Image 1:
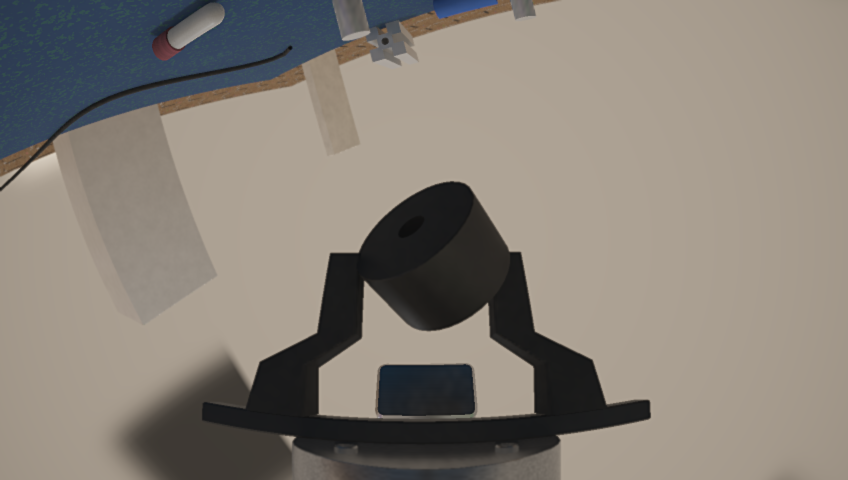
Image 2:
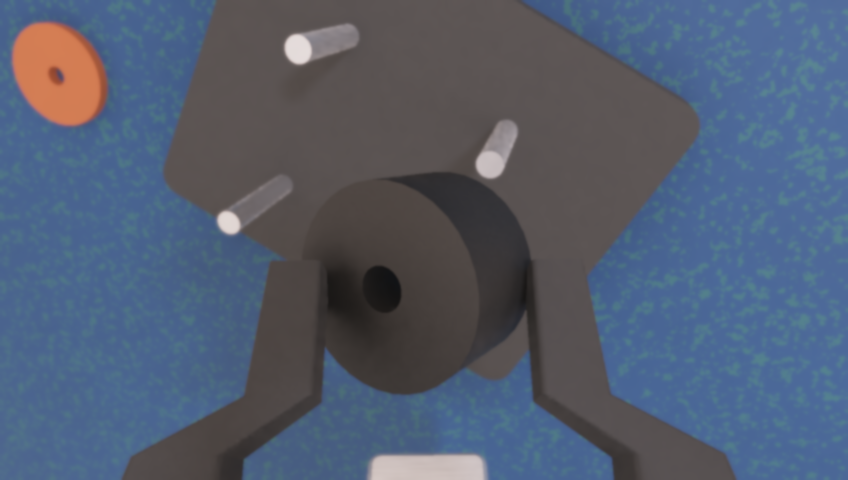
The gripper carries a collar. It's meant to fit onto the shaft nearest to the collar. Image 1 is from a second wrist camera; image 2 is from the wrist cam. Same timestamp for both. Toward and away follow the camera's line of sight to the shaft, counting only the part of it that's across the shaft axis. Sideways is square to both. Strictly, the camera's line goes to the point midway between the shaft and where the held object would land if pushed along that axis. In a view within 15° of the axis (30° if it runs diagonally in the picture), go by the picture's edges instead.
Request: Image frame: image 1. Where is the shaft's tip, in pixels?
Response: (356, 35)

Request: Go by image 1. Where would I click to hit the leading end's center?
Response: (411, 226)

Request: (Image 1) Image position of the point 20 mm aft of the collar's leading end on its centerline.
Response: (449, 275)

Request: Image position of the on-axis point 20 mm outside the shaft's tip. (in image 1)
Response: (375, 107)

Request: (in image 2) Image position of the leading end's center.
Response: (445, 265)

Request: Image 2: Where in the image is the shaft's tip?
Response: (489, 164)

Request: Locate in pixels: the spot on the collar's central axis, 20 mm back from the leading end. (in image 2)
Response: (385, 287)

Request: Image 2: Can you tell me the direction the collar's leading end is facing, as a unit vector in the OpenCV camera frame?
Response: [0.54, -0.16, 0.83]

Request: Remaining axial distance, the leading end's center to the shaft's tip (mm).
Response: 52 mm

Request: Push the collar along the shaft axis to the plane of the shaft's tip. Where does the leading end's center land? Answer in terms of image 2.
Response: (483, 183)

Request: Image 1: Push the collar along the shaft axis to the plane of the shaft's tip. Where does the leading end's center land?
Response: (358, 30)

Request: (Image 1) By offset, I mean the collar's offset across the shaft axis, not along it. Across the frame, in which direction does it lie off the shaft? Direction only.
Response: right

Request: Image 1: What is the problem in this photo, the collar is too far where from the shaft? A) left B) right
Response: B

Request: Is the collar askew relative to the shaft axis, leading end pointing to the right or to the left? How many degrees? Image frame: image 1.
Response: Left, 20.8°

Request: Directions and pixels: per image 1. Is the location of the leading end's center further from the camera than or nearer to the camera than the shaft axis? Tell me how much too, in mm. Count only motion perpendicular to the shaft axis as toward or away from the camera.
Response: Nearer, 6 mm

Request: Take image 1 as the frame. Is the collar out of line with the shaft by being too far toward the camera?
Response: Yes

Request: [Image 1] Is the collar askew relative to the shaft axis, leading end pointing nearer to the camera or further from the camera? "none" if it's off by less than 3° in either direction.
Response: Nearer

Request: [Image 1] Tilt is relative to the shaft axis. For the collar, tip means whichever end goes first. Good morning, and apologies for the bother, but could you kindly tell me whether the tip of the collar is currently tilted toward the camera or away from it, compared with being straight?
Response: Toward
